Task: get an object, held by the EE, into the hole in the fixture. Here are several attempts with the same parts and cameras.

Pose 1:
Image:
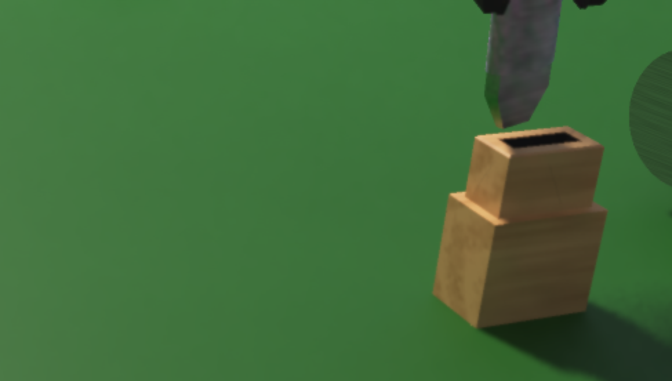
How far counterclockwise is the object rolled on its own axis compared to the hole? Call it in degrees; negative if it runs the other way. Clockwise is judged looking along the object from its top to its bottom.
13

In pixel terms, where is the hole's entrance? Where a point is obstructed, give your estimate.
(539, 140)

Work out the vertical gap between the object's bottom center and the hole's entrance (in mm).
2.8 mm

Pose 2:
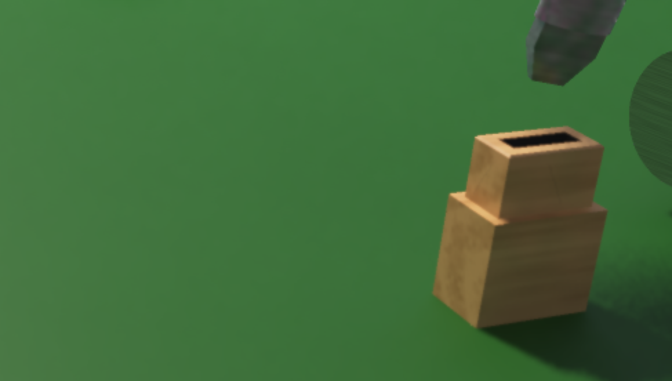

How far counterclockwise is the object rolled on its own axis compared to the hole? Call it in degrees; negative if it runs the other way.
-7

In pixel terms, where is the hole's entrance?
(539, 140)

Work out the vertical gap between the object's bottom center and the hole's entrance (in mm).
10.1 mm

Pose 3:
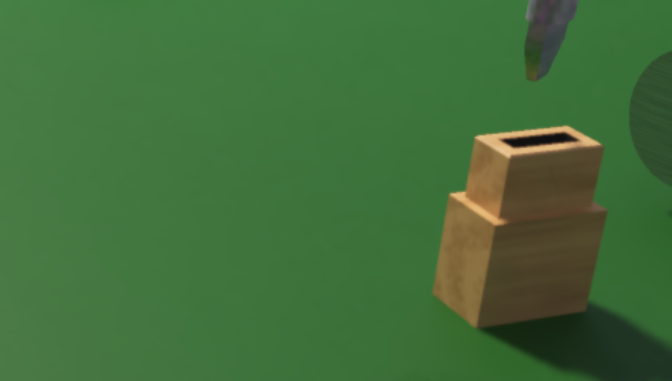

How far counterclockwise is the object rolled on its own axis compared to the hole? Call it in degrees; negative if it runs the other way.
35

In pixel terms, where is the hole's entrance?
(539, 140)

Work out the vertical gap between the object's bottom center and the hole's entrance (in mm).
10.2 mm

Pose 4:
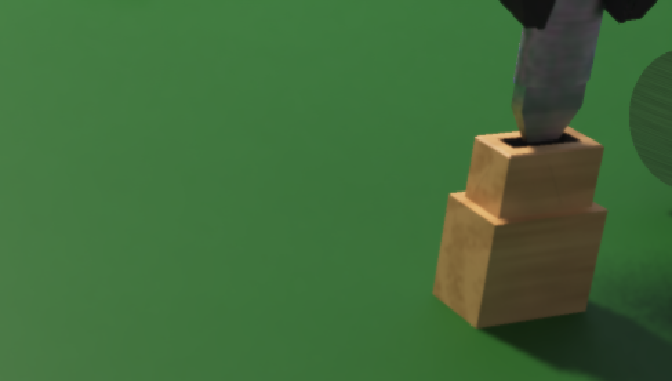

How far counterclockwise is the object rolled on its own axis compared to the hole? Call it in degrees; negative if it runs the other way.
0

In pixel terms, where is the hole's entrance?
(539, 140)

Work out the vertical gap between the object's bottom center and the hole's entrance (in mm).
0.1 mm

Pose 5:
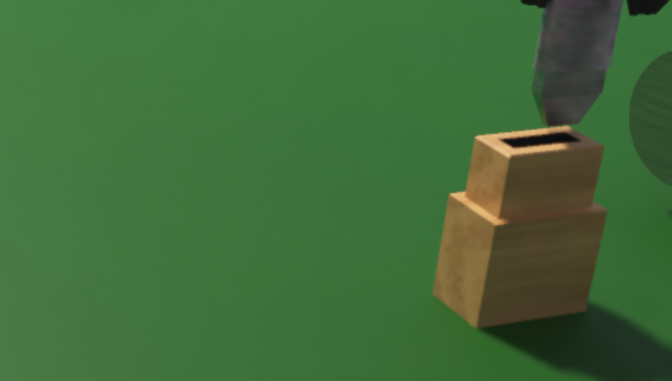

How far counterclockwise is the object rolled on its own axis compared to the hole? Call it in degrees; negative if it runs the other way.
-3

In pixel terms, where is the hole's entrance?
(539, 140)

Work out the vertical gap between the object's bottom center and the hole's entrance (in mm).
1.1 mm

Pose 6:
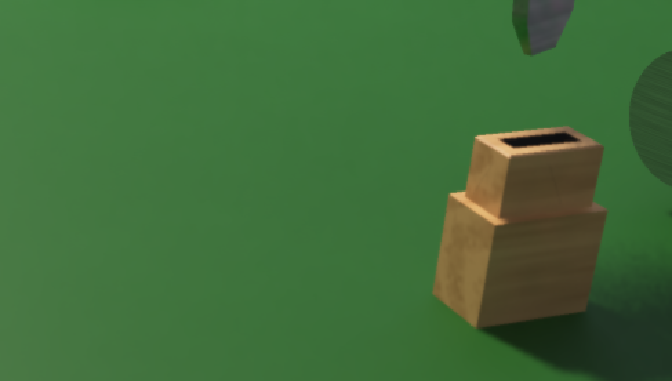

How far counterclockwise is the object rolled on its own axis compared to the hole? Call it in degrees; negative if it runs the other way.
18

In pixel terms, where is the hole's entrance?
(539, 140)

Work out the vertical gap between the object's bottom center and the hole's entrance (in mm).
17.2 mm

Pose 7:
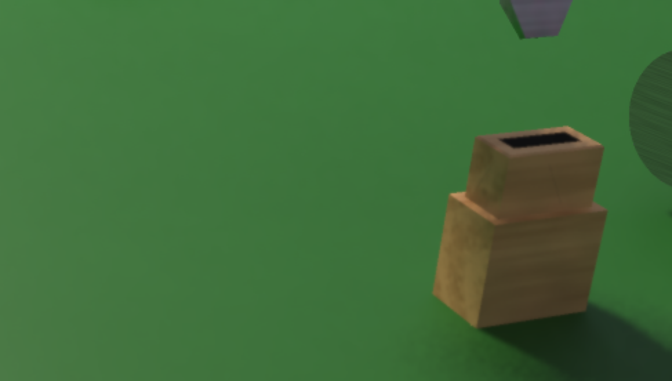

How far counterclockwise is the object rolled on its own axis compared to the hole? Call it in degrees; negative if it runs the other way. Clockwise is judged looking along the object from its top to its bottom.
-1

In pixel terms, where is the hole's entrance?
(539, 140)

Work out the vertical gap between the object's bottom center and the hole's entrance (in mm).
18.2 mm

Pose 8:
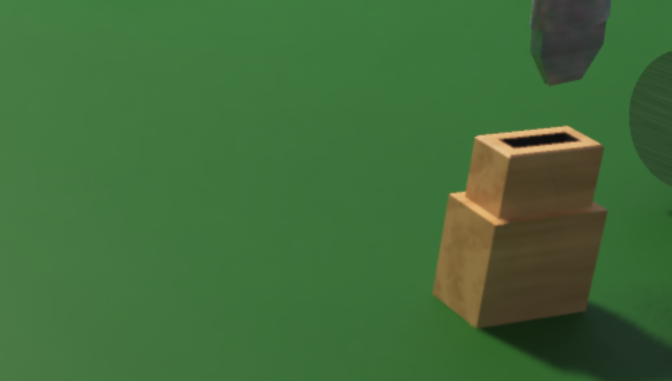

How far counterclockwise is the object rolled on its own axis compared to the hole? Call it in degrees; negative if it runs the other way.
-1

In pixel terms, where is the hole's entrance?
(539, 140)

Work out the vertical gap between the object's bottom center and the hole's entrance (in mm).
10.1 mm
